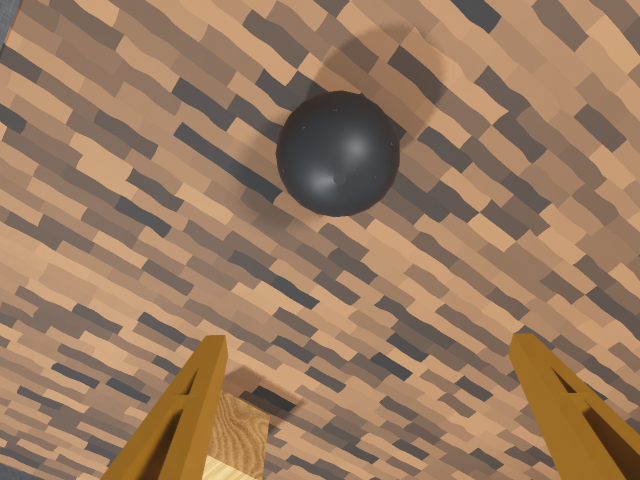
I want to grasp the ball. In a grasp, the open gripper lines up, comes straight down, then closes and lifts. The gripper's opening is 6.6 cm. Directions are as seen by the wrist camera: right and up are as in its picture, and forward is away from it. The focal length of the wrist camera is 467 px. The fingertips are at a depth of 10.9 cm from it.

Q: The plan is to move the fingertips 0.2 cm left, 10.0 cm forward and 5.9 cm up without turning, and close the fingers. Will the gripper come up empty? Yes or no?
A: No

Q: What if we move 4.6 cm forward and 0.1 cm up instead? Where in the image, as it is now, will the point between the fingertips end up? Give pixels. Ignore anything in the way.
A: (353, 311)

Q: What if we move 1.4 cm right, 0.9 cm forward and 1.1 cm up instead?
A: (419, 291)

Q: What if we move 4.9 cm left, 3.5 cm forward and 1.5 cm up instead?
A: (198, 270)

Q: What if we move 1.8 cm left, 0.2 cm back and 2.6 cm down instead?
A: (288, 458)
